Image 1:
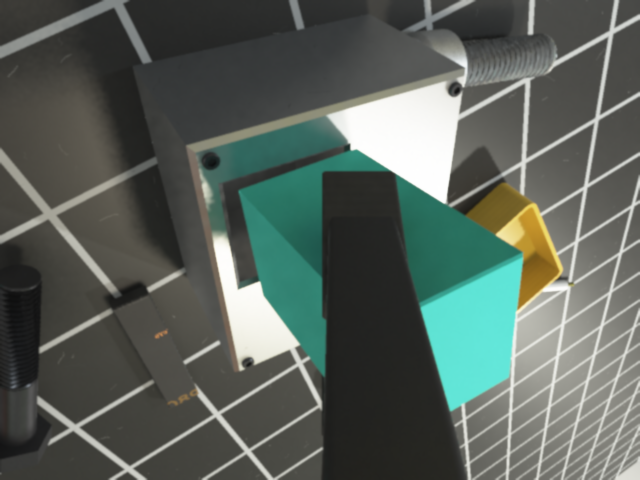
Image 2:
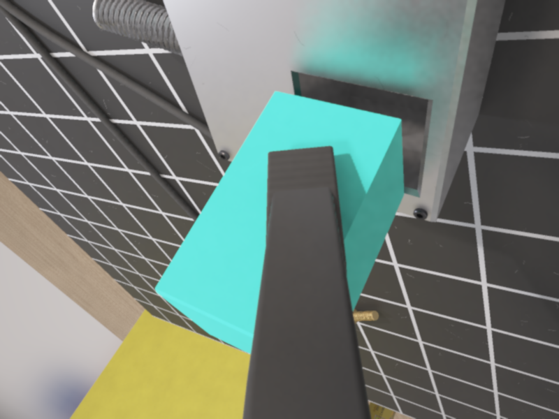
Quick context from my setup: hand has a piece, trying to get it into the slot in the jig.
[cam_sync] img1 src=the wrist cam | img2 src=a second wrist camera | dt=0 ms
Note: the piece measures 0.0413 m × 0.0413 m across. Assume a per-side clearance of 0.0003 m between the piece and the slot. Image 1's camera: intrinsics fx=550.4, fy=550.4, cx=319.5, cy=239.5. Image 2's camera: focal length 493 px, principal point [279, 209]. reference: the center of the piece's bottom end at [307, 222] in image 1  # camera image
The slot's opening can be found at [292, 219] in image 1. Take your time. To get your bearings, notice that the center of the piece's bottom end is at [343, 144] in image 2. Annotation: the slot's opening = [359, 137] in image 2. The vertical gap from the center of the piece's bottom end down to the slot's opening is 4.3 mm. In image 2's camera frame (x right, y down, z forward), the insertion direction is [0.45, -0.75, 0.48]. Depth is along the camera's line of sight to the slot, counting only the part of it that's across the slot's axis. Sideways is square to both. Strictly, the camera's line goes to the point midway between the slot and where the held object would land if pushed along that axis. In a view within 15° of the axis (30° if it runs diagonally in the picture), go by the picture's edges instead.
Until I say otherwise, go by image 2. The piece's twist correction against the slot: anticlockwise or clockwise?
The twist correction is clockwise.

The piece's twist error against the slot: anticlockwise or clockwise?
The twist error is anticlockwise.

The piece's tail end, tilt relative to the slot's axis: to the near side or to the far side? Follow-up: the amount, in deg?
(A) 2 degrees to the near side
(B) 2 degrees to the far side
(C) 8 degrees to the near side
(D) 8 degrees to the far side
D

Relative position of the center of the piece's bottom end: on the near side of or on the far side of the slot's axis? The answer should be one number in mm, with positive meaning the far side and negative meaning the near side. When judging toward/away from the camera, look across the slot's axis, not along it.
1

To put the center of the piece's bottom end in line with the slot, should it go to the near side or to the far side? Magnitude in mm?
1 mm to the near side
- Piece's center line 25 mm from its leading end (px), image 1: [346, 259]
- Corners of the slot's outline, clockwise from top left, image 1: [224, 186], [346, 148], [345, 245], [241, 285]
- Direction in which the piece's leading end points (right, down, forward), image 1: [-0.48, -0.45, 0.75]
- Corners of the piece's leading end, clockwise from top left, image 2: [278, 91], [399, 118], [402, 191], [302, 162]
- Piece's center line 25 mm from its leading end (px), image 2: [312, 205]
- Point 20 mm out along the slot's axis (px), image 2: [335, 180]
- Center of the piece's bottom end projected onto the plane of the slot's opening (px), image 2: [348, 135]
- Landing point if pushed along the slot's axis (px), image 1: [301, 215]
